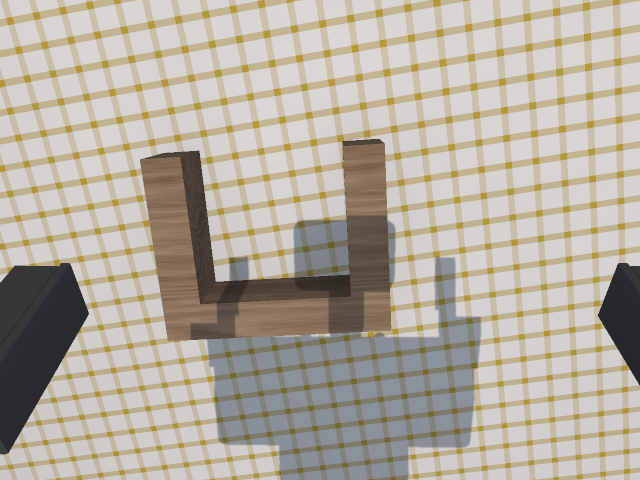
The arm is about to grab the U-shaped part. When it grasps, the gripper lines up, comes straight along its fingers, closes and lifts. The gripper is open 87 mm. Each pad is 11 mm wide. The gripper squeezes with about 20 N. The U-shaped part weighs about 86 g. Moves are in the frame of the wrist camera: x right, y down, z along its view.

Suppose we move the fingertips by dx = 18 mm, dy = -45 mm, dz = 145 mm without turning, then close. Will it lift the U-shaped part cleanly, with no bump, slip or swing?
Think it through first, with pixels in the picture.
Open fingertips: [270, 157] and [465, 156]
Their height above the table: 24 mm
Way in: clear.
The fingers overlap it by 11 mm from their tips.
Width at the pads: 18 mm
Once gripped, the pads press on it head-on.
Weight: about 86 g
Center of mass: [276, 258]
The pads can hold that.
Answer: Yes.

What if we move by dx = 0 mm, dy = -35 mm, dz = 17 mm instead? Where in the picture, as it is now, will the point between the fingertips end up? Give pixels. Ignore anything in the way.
[335, 105]

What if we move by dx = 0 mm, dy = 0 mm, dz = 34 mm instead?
[333, 274]

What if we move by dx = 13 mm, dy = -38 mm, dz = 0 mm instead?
[417, 57]
